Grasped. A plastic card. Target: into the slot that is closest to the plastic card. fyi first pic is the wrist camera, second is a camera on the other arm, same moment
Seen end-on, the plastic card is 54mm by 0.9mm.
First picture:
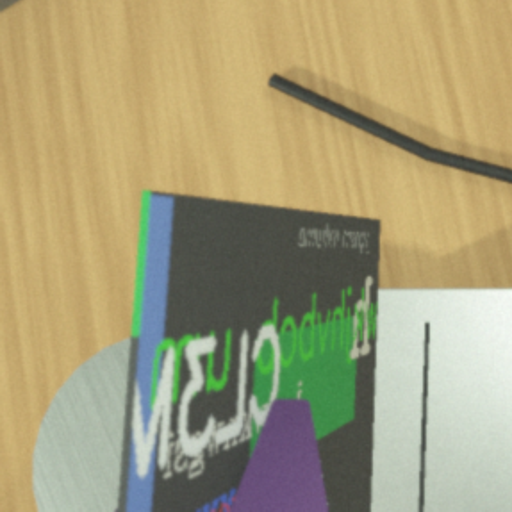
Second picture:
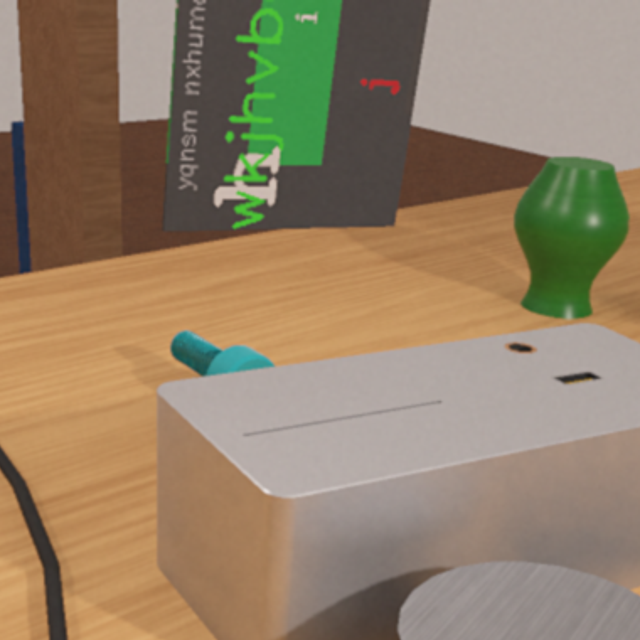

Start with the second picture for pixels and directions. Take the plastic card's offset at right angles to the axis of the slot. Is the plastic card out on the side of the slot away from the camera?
No
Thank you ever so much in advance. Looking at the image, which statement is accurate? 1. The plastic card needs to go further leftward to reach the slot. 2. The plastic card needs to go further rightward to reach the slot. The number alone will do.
2
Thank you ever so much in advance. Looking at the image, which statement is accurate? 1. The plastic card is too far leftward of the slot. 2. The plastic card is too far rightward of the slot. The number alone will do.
1
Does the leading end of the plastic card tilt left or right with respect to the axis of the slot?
Left
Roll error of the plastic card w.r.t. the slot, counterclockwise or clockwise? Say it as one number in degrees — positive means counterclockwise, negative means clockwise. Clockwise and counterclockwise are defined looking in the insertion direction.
0
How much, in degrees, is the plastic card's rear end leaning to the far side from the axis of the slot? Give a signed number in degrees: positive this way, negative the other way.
0
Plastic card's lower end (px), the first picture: (373, 368)
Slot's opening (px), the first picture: (423, 446)
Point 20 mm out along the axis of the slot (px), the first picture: (405, 461)
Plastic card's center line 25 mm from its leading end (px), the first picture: (330, 388)
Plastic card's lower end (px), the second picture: (284, 228)
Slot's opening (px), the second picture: (346, 417)
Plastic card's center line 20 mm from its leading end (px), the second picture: (296, 128)
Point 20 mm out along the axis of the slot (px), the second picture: (353, 336)
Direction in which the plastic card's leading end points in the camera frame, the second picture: [-0.13, 0.87, 0.47]
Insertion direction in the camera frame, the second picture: [-0.07, 0.88, 0.47]
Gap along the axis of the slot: 46 mm
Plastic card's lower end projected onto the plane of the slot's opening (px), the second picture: (274, 432)
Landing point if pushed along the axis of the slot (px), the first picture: (420, 354)
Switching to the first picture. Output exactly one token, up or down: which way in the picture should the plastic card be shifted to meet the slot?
down
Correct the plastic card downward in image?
Yes
